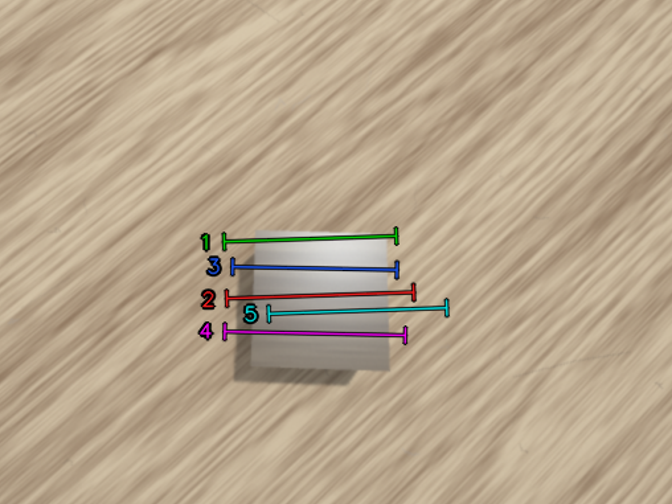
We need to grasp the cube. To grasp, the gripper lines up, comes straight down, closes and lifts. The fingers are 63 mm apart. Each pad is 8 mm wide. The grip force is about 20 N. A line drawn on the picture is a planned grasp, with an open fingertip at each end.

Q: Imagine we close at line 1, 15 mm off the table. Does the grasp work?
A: Yes
